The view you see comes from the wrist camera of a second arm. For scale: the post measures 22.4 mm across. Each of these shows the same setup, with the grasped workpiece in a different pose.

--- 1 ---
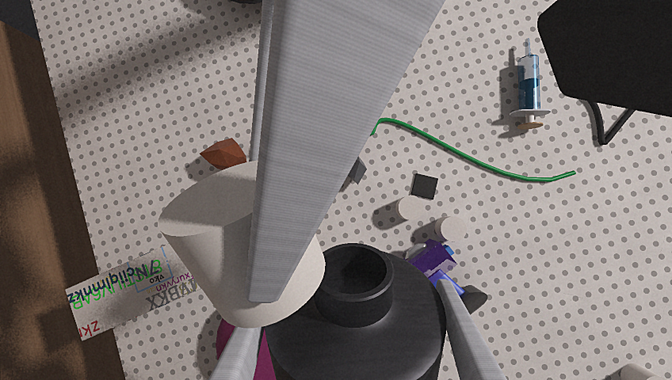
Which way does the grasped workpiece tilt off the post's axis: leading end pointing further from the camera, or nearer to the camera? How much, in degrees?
Further, 0.8°

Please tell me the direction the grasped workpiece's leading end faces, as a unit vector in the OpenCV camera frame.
[0.26, 0.83, 0.49]

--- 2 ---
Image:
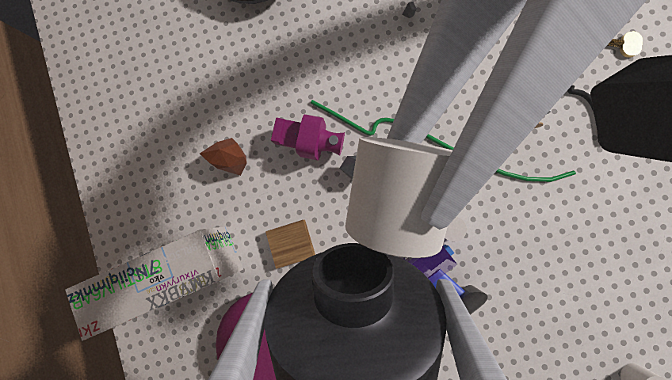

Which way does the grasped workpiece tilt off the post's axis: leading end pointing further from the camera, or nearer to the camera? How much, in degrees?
Nearer, 13.4°

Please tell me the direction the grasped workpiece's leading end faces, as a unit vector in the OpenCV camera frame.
[-0.14, 0.95, 0.26]

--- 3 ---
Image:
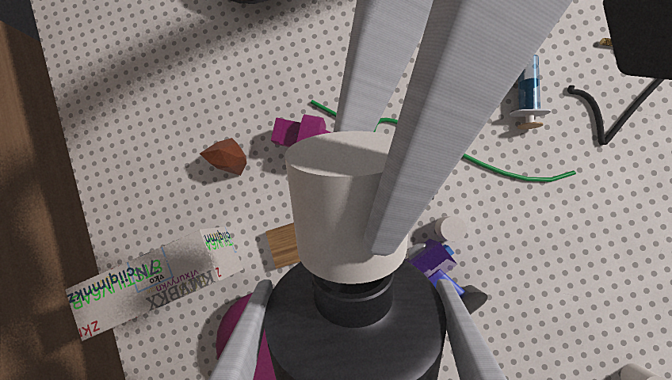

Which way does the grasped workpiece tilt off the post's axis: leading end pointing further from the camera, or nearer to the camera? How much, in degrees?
0.0°

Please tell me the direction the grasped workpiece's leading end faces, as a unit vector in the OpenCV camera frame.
[0.05, 0.88, 0.46]

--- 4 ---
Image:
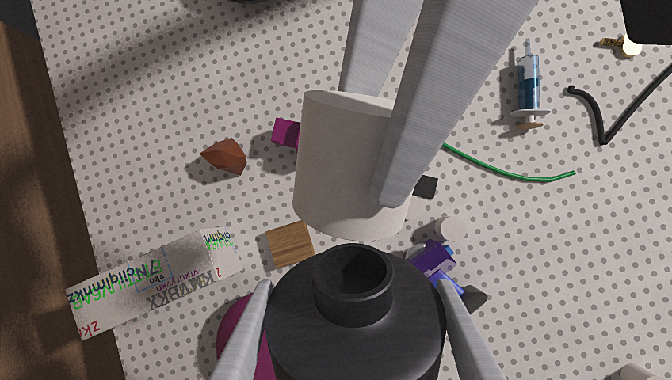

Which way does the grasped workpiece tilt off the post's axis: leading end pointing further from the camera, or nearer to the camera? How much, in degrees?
Nearer, 2.9°

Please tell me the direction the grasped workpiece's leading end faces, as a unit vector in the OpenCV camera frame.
[-0.15, 0.90, 0.42]

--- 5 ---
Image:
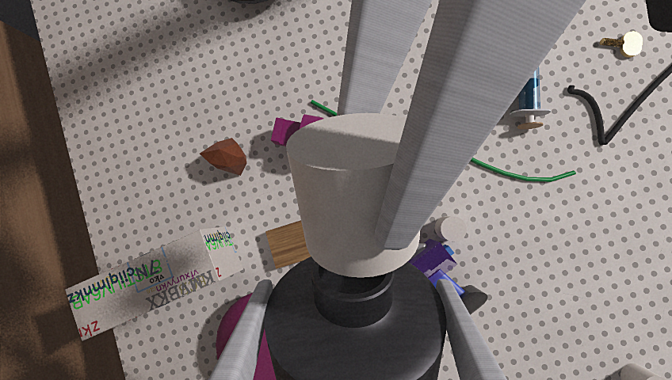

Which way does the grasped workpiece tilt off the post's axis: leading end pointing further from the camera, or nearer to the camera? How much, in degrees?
Further, 5.4°

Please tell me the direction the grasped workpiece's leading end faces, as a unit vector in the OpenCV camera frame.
[0.10, 0.84, 0.54]

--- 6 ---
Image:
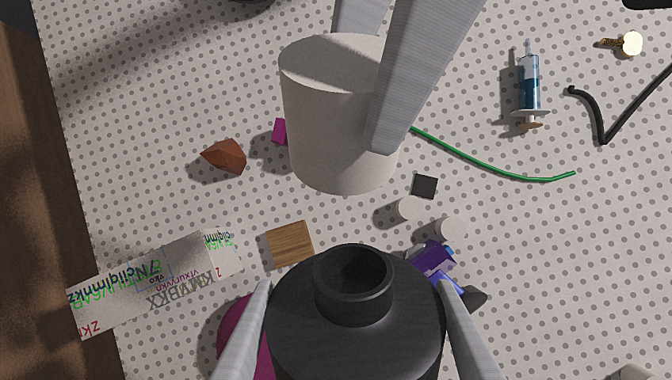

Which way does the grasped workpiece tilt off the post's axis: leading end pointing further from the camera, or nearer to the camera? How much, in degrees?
Further, 19.1°

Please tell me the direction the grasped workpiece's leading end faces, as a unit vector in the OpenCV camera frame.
[-0.02, 0.68, 0.73]

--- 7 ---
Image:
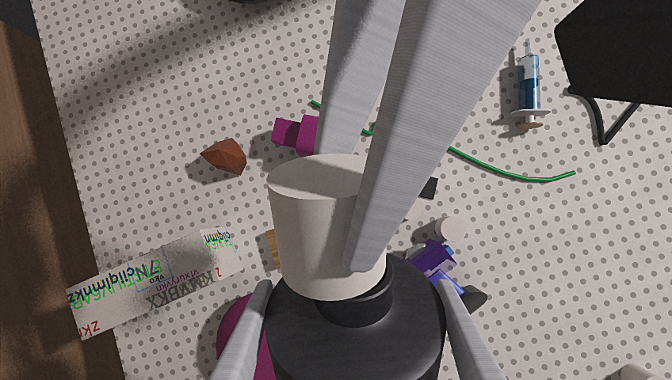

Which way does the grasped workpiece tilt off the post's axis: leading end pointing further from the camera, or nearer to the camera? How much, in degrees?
Nearer, 2.6°

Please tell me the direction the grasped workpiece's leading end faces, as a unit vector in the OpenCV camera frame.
[0.05, 0.90, 0.42]

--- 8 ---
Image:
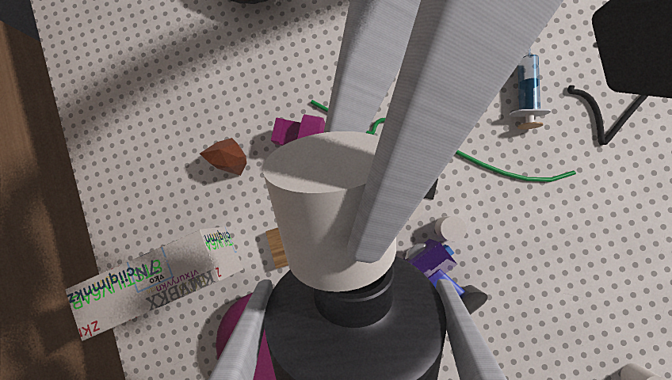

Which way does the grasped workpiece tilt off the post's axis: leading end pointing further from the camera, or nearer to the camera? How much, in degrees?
Further, 4.8°

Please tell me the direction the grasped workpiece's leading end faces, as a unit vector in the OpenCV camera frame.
[0.11, 0.84, 0.53]
